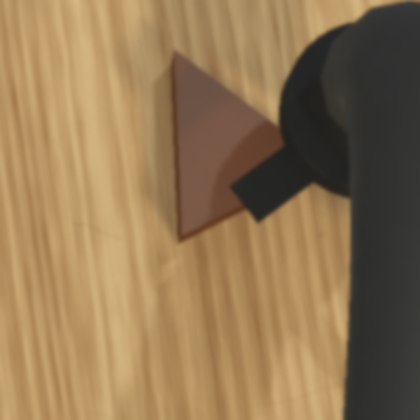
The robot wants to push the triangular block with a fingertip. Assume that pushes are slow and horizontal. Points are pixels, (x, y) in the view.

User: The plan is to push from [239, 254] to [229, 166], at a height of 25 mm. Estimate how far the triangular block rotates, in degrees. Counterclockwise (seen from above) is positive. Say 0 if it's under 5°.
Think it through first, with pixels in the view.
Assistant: In the view, it goes mostly up.
The center of mass is at [224, 154].
The push's line passes through the center of mass.
Pushing up, through the center of mass, slides it with almost no turn.
Answer: 0
